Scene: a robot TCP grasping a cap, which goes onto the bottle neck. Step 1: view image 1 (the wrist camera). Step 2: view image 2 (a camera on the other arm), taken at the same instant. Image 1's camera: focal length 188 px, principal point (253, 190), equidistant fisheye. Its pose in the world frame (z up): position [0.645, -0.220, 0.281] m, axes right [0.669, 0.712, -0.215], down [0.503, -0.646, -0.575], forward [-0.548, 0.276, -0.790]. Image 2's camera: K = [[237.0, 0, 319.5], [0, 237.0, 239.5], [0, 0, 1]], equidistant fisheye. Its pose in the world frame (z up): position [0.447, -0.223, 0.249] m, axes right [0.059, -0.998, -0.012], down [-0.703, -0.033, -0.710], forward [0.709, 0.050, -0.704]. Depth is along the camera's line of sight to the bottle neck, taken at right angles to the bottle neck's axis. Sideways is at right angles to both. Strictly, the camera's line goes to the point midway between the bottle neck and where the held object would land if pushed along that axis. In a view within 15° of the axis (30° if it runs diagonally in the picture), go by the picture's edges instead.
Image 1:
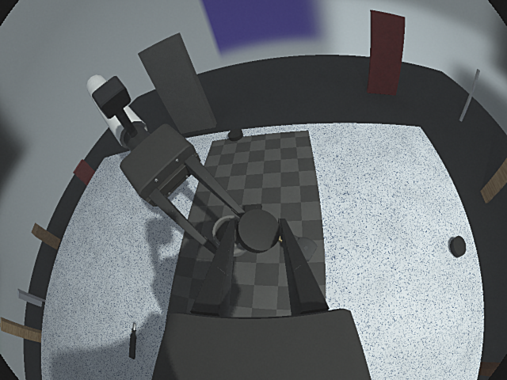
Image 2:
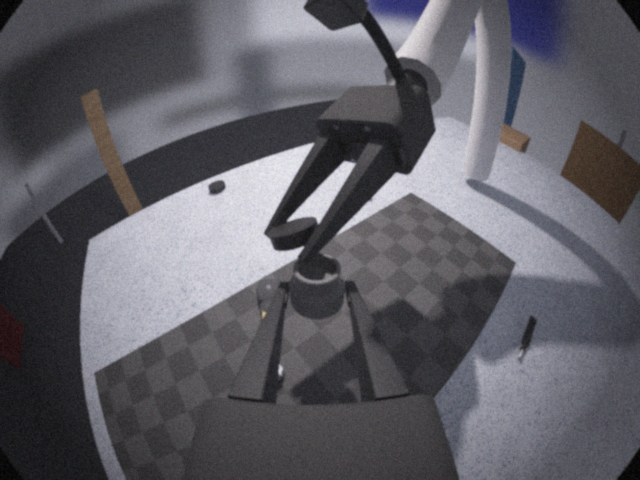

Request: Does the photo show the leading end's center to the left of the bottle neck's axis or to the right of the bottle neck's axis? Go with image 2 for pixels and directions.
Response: Left
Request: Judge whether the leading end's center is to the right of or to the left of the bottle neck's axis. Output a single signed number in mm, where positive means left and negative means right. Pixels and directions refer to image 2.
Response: 13.7
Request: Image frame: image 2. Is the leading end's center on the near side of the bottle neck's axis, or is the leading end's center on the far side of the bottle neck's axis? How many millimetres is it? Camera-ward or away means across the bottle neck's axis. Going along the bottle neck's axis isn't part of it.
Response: 24.7 mm to the far side
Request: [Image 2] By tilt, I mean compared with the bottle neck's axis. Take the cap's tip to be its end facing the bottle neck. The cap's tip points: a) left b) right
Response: b
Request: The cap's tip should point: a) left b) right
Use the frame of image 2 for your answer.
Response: a
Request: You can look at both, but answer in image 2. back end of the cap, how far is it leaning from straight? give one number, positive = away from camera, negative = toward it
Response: +14°
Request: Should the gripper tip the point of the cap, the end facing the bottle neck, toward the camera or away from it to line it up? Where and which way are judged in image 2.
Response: Away from it
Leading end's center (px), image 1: (256, 233)
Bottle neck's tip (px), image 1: (228, 230)
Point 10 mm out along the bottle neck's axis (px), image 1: (226, 228)
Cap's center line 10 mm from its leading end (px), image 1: (259, 229)
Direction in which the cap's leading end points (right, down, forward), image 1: [-0.26, 0.50, 0.82]
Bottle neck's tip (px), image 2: (316, 266)
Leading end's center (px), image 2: (296, 239)
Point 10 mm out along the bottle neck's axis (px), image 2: (316, 255)
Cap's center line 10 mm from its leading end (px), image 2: (292, 227)
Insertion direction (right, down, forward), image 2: [0.00, 0.83, 0.56]
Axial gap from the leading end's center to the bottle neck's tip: 6.8 mm
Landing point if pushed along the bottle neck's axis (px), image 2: (297, 247)
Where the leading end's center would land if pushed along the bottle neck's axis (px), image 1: (256, 234)
